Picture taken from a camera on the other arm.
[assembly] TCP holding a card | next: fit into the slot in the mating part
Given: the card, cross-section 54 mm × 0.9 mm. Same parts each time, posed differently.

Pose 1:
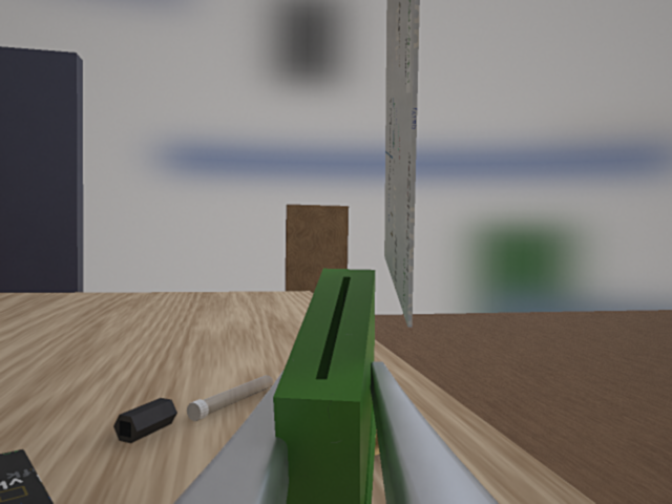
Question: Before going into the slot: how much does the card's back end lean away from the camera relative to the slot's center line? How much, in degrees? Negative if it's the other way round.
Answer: +2.6

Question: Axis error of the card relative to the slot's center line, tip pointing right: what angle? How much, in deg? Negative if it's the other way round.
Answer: +0.2

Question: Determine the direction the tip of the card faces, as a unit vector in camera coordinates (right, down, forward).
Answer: [0.01, 0.97, 0.26]

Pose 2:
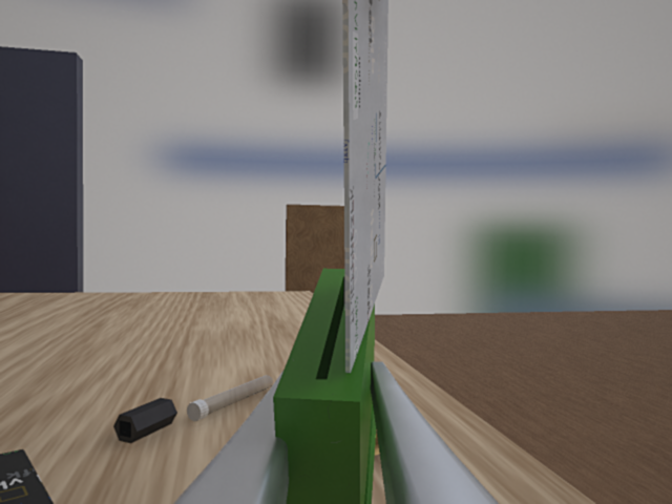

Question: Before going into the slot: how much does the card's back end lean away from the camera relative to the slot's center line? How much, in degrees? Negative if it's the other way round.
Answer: 0.0

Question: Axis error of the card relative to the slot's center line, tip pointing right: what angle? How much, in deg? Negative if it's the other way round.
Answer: 0.0

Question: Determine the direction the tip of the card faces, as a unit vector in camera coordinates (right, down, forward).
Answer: [0.01, 0.95, 0.30]

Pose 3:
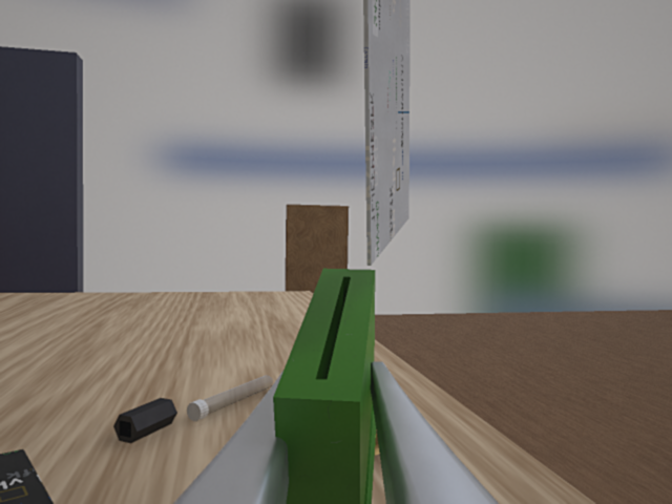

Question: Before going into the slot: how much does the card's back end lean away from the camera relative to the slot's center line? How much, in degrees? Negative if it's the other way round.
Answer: +3.5

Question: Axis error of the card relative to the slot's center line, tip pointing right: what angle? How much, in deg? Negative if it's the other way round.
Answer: +1.0

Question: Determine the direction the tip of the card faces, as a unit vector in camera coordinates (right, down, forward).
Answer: [0.03, 0.97, 0.24]

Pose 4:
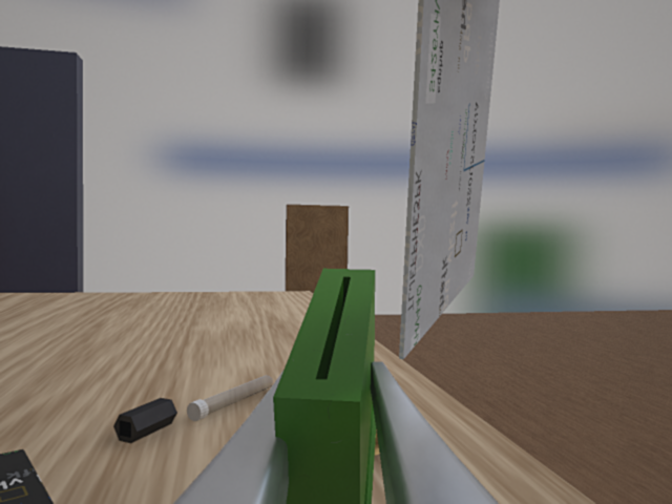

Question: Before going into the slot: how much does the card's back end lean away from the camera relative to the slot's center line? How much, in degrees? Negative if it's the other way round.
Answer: +0.8

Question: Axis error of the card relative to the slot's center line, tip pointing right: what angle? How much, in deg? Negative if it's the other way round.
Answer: -1.5

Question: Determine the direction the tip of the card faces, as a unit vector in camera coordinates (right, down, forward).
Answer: [-0.01, 0.96, 0.29]

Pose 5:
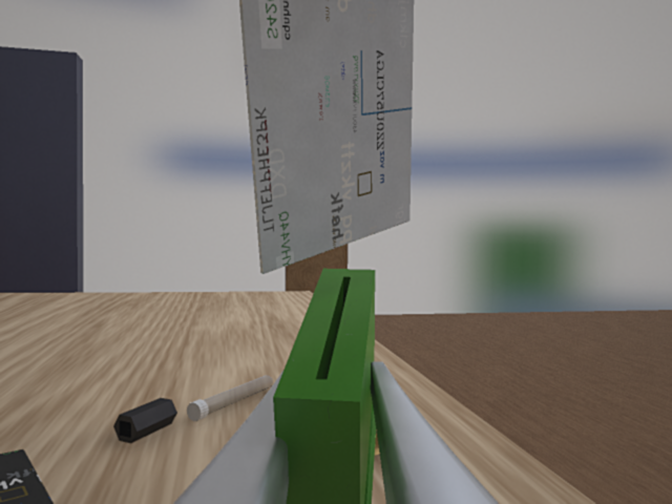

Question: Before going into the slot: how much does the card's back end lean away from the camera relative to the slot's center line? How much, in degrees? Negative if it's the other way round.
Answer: -1.5

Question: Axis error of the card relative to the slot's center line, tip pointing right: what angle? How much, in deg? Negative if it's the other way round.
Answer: +0.8

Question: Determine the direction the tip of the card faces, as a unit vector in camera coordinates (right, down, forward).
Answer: [0.03, 0.94, 0.33]

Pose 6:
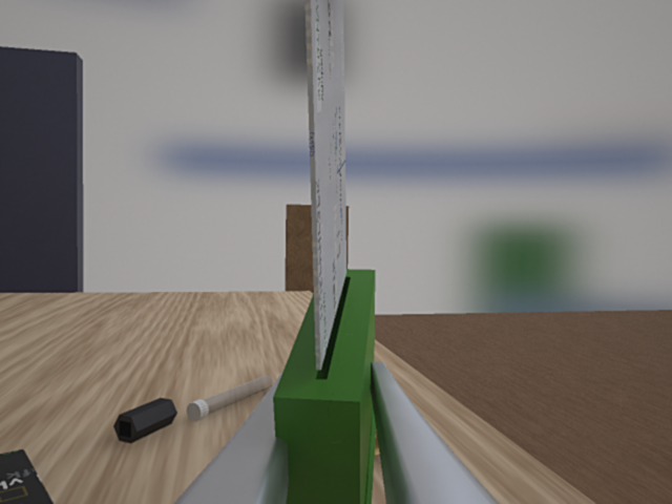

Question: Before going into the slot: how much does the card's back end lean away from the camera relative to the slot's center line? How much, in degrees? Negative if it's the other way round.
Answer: +0.1

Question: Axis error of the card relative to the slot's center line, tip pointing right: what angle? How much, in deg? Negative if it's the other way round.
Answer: +0.2

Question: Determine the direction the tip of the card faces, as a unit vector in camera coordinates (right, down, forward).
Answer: [0.02, 0.95, 0.30]

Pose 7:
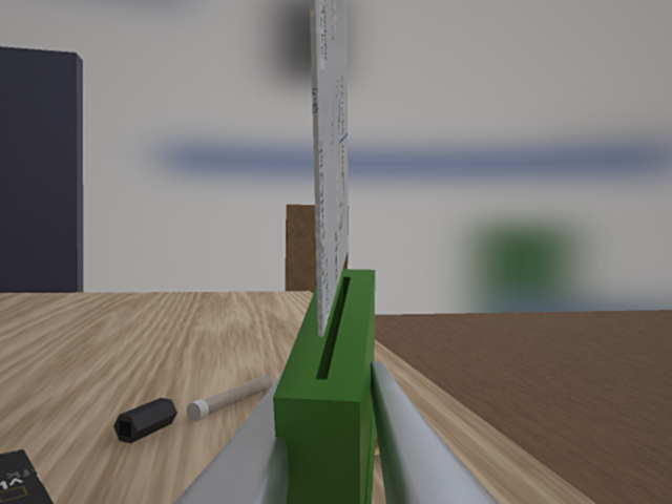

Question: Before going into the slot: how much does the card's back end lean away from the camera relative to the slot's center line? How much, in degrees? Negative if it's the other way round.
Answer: 0.0

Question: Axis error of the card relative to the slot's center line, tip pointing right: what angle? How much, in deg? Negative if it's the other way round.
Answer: 0.0

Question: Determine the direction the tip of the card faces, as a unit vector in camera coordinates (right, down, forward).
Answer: [0.01, 0.95, 0.30]

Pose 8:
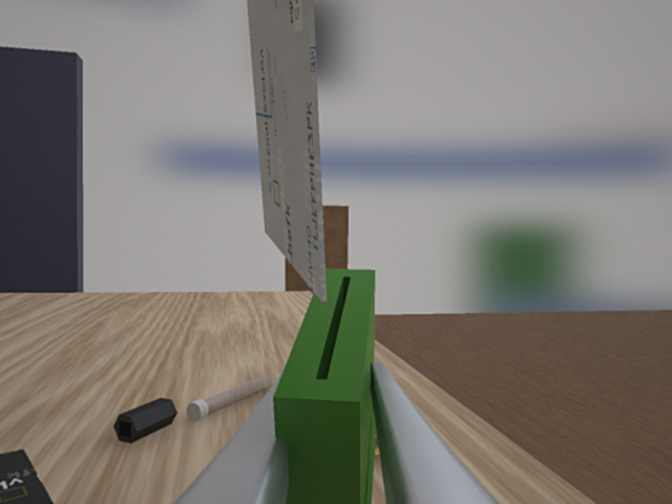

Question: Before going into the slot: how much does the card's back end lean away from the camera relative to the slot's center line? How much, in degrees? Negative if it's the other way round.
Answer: +0.6

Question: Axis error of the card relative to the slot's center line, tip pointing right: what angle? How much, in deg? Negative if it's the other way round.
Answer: +1.3

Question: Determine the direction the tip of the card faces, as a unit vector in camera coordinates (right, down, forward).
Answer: [0.04, 0.95, 0.30]
